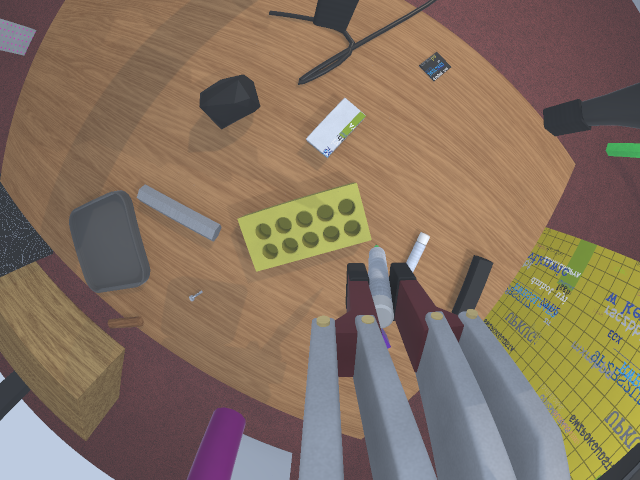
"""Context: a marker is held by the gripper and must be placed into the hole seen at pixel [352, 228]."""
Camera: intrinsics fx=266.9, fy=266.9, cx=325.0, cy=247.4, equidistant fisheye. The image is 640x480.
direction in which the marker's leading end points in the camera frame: [0.16, -0.28, 0.95]

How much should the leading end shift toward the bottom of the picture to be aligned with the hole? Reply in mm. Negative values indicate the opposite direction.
-4
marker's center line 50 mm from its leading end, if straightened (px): (390, 265)

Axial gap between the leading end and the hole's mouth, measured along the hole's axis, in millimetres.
Hard to tell when looking along the axis: probably 22 to 48 mm. A side view would help.

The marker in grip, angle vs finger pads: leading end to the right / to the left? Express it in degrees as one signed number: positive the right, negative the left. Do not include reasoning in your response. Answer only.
9
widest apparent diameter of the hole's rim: 16 px
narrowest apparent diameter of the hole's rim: 16 px
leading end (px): (376, 244)
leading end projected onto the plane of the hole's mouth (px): (367, 233)

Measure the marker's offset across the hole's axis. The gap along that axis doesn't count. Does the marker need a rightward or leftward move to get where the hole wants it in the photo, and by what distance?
Leftward, 15 mm

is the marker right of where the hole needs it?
yes

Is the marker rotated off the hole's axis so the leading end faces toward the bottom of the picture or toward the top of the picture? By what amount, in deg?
up, 1°
